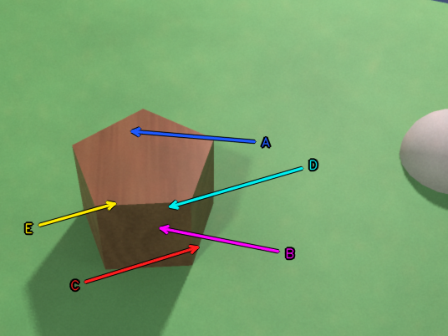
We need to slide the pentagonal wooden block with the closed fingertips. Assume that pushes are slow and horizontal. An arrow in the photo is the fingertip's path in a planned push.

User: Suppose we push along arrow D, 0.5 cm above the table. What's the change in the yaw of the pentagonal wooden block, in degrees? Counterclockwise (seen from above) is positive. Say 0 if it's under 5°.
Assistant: 0
